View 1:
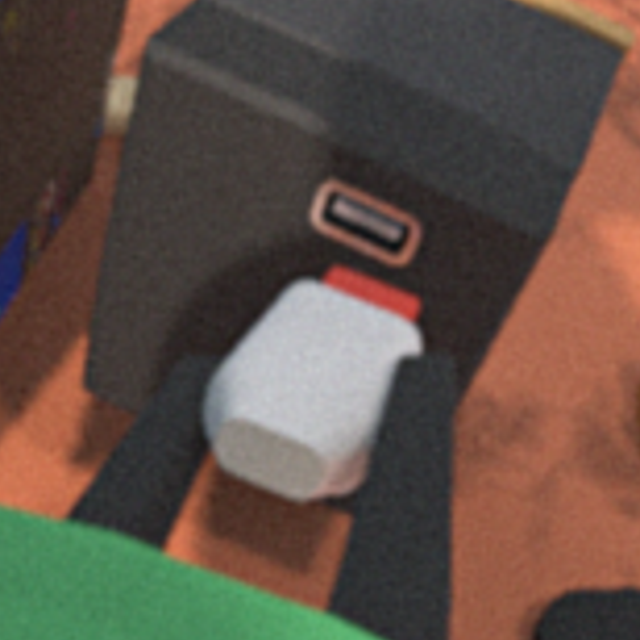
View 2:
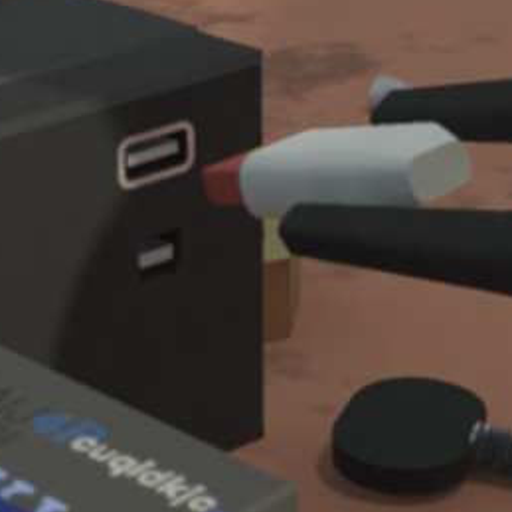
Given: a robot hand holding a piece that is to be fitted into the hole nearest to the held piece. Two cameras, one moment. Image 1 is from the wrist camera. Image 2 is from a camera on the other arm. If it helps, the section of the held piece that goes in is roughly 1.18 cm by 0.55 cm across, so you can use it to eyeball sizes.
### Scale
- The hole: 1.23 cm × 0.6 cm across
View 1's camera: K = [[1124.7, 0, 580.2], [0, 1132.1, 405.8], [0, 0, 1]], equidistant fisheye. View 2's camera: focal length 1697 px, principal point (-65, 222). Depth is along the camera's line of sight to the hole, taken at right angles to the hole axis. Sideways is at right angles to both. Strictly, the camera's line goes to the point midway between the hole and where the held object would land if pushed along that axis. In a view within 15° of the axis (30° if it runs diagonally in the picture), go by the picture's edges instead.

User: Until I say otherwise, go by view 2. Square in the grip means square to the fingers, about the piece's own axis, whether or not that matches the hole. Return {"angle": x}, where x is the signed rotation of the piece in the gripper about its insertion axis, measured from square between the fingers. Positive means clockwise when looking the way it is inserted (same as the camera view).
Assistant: {"angle": 23}

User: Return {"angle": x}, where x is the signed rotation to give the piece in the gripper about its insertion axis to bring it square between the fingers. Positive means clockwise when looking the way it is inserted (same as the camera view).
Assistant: {"angle": -23}

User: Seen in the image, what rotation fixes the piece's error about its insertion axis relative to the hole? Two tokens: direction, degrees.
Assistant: clockwise 4

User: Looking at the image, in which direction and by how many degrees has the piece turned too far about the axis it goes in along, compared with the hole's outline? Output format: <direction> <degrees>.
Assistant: counterclockwise 4

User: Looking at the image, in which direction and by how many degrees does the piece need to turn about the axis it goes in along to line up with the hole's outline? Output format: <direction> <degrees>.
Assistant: clockwise 4

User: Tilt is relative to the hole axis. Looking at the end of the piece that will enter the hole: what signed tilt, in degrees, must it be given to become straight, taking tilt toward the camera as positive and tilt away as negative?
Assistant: 10°

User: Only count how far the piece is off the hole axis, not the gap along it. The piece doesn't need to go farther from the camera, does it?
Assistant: No, it doesn't.

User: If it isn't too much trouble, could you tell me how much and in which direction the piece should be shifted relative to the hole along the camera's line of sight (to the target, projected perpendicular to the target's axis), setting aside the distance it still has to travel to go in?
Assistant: 5.5 mm toward the camera

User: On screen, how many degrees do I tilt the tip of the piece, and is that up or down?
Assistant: 14°, up

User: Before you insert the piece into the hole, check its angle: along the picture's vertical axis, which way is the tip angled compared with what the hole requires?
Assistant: Down

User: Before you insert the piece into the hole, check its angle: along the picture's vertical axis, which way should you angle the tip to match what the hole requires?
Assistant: Up
